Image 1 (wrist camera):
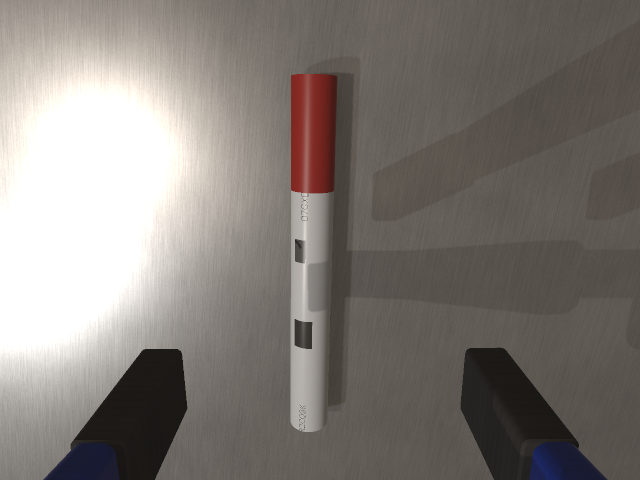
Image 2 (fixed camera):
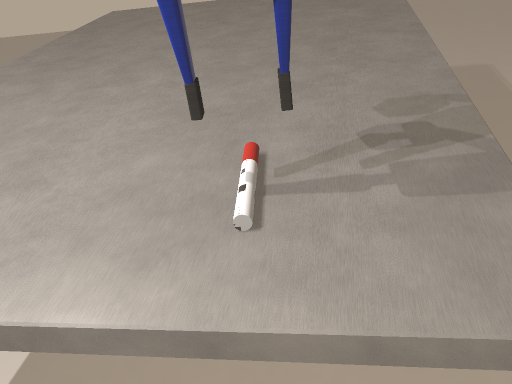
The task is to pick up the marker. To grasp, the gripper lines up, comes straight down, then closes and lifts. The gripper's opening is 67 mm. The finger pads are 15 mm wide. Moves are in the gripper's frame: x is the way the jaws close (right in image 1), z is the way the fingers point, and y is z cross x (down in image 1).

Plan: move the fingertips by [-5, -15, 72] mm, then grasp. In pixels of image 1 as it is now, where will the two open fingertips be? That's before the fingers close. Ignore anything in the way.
[224, 241] and [396, 240]

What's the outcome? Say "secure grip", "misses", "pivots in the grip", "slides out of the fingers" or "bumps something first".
secure grip

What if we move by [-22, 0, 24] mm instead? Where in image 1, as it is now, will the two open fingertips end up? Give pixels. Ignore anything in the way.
[134, 334] and [362, 333]

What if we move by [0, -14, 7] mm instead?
[188, 315] and [458, 314]

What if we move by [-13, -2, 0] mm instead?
[132, 373] and [409, 373]

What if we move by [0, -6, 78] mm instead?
[240, 257] and [405, 257]

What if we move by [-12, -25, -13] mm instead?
[95, 308] and [430, 306]

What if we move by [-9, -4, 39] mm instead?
[192, 303] and [399, 302]

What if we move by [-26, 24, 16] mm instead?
[119, 422] and [348, 421]
